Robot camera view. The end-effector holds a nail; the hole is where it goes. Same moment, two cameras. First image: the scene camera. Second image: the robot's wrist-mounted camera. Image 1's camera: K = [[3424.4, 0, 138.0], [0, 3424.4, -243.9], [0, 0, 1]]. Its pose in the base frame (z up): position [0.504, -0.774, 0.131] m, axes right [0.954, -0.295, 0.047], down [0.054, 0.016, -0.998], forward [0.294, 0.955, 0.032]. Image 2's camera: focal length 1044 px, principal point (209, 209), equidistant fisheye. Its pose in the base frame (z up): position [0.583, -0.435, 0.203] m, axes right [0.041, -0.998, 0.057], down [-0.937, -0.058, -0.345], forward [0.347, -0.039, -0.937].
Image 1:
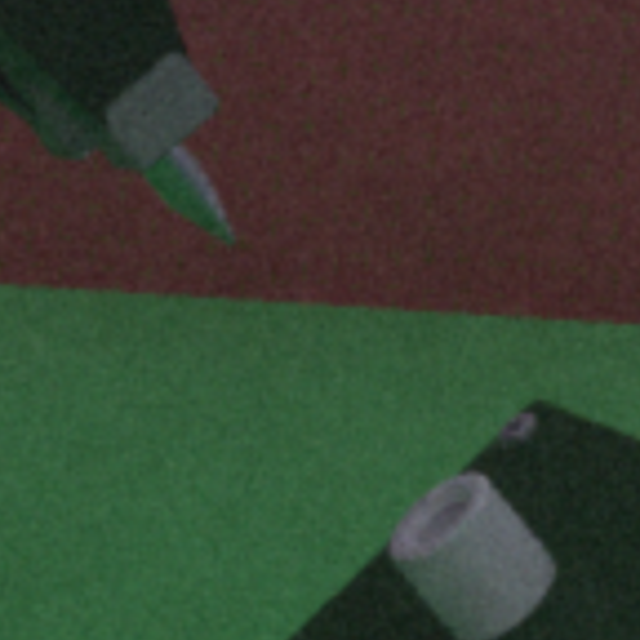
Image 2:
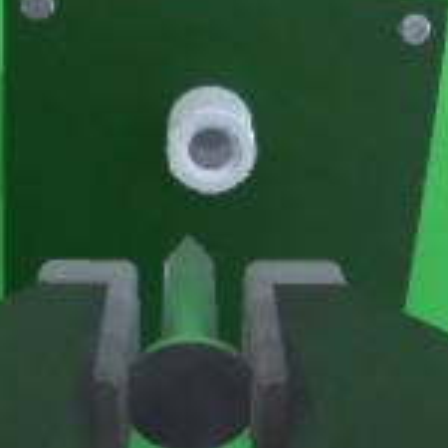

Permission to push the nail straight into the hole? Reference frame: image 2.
No. Shift the nail 3.0 mm right and 2.6 mm away from the camera. Then guide it straight in.
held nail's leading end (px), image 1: (233, 244)
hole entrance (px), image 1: (436, 515)
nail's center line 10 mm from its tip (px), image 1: (174, 173)
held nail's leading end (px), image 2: (188, 238)
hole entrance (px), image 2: (211, 152)
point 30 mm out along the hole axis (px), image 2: (214, 237)
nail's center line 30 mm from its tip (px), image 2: (190, 384)
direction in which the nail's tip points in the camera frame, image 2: [-0.02, -0.40, 0.92]
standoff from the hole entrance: 35.6 mm
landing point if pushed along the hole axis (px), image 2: (189, 135)
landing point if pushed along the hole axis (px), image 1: (440, 494)
